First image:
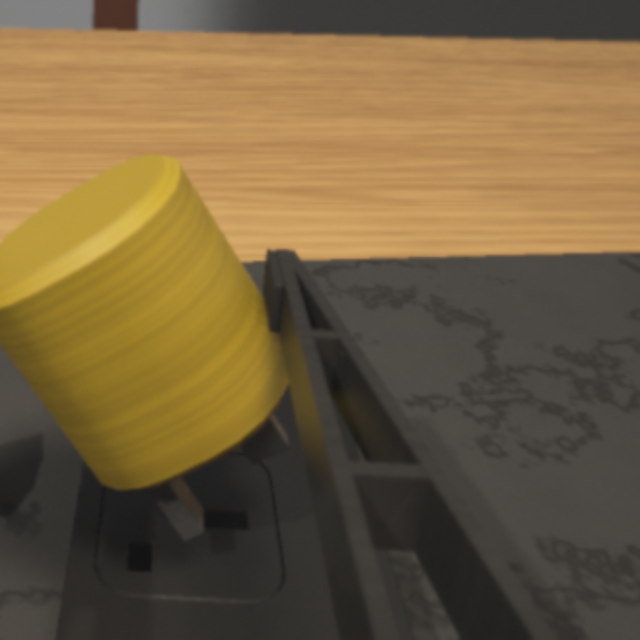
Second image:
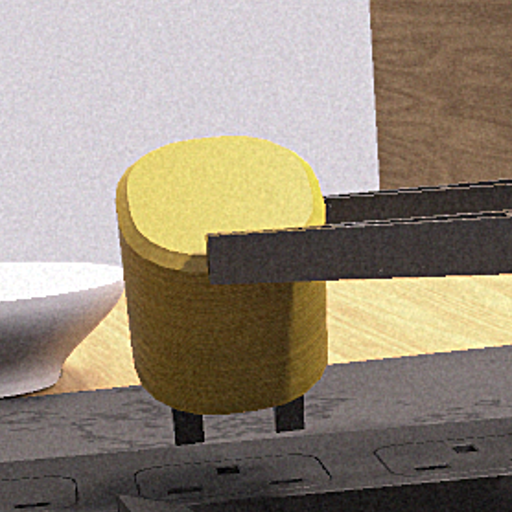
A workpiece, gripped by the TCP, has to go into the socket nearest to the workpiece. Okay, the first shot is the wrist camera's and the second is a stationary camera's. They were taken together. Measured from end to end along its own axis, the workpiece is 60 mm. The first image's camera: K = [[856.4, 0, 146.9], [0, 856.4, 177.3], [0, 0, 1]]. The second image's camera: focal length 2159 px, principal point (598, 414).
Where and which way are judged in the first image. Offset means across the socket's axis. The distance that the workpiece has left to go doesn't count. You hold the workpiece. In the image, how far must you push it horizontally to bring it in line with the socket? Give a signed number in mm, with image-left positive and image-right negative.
+8.7 mm

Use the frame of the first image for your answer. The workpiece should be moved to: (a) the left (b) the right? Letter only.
a

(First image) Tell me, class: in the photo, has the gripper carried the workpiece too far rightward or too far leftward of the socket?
It has carried it too far rightward.

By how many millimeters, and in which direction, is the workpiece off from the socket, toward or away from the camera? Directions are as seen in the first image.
1.5 mm toward the camera

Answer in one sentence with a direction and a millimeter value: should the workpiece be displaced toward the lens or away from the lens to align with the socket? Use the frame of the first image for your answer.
It should be displaced 1.5 mm away from the lens.

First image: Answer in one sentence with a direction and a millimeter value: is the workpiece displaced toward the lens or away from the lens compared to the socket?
It is displaced 1.5 mm toward the lens.

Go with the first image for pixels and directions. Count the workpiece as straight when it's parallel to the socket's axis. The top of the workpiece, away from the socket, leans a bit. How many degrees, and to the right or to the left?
33.8° to the left

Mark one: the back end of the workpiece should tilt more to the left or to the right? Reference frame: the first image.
right
